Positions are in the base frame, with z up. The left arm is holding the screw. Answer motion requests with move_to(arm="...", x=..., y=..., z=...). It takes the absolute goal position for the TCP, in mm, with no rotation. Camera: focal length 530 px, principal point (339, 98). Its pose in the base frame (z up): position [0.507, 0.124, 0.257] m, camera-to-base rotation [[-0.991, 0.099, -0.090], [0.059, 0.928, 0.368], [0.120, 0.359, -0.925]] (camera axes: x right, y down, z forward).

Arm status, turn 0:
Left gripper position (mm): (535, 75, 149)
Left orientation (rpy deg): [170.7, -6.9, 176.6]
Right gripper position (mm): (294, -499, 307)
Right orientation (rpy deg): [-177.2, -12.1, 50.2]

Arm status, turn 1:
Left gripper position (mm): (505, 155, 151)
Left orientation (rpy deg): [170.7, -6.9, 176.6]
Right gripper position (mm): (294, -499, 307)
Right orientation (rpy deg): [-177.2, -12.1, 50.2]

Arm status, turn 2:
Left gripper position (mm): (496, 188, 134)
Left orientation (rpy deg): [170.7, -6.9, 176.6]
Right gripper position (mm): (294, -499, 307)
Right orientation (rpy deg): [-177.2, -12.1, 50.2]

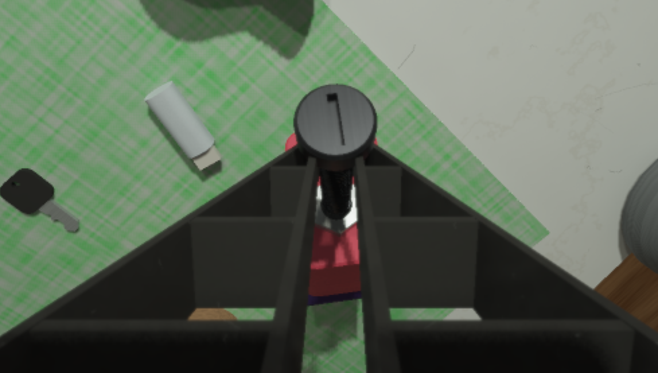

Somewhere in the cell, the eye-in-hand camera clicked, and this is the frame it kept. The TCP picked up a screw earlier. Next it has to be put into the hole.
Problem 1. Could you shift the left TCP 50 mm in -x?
move_to(arm="left", x=446, y=188, z=134)
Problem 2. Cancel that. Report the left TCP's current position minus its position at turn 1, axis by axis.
(-9, 33, -17)
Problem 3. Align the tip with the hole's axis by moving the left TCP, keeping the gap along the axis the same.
move_to(arm="left", x=496, y=188, z=133)
